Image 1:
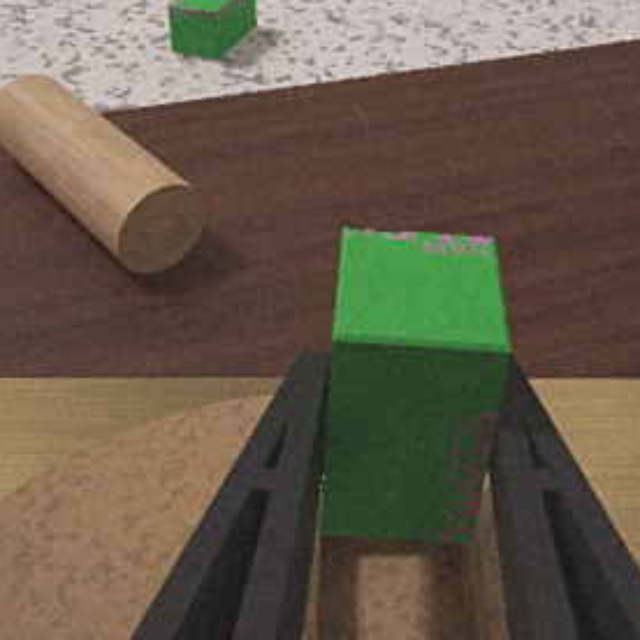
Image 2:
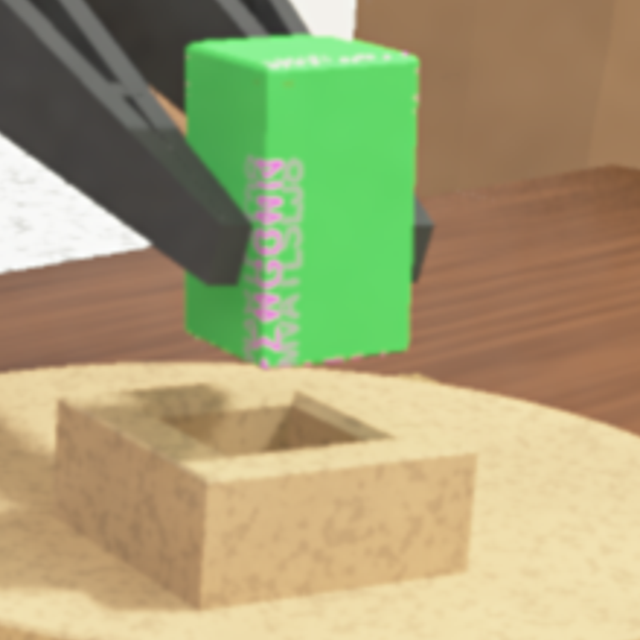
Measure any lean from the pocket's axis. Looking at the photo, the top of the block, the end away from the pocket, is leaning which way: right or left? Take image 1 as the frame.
right
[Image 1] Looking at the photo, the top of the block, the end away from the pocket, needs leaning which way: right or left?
left
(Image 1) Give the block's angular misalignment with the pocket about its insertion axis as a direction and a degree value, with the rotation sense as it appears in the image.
clockwise 2 deg
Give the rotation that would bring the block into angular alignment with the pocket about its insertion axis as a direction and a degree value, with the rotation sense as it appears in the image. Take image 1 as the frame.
anticlockwise 2 deg
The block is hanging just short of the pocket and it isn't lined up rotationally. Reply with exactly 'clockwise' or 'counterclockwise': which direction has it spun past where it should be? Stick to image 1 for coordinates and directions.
clockwise
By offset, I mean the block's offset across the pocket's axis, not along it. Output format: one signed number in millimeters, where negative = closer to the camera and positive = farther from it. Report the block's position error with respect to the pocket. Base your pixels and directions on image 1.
5
